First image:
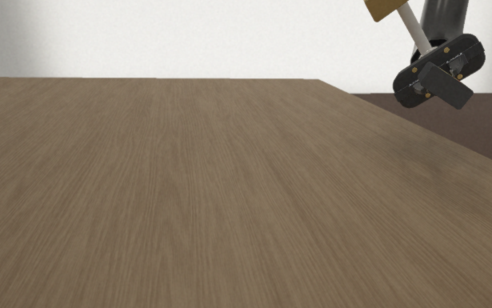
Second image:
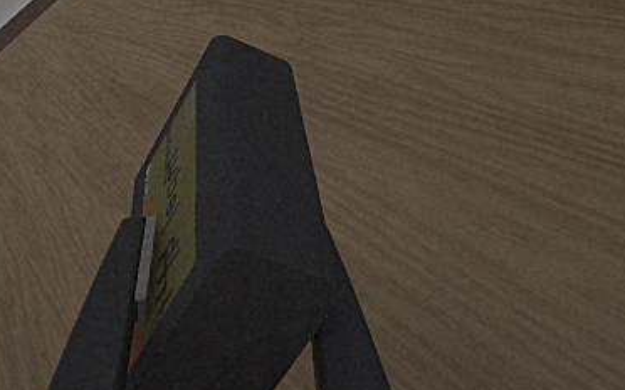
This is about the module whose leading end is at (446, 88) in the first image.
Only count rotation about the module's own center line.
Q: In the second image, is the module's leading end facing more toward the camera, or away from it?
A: away
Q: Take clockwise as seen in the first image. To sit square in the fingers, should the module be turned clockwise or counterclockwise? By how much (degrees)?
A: 25° clockwise
